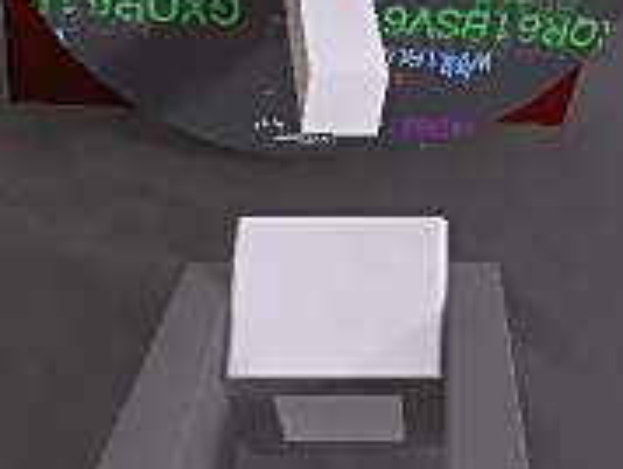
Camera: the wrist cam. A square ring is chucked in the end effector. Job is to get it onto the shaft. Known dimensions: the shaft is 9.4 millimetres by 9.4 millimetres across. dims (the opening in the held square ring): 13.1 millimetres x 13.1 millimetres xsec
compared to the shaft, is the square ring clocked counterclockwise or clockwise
counterclockwise
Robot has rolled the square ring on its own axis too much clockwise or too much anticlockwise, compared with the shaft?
anticlockwise
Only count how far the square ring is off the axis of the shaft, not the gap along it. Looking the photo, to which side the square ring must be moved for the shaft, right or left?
Right
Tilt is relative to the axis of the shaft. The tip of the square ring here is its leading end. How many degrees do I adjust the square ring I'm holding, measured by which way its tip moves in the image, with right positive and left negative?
-10°
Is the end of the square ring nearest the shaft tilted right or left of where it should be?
right
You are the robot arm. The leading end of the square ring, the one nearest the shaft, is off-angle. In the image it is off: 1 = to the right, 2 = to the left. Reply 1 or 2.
1
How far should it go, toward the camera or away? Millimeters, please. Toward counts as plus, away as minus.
+7.2 mm
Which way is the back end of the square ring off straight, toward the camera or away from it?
Away from the camera, by 15°.
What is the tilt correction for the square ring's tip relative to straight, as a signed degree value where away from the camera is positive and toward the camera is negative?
+15°
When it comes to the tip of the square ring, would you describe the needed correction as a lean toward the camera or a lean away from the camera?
Away
